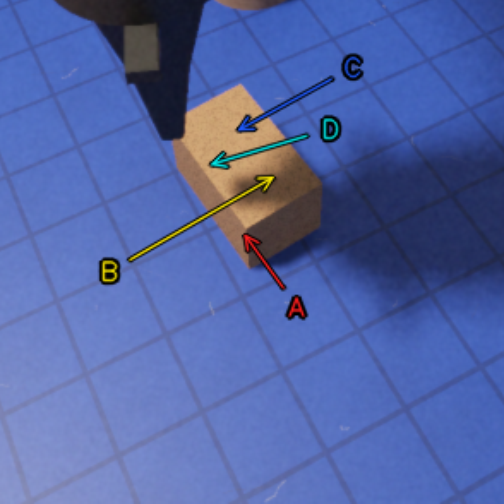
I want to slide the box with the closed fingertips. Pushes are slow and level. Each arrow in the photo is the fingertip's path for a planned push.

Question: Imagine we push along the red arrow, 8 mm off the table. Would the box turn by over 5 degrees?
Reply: Yes
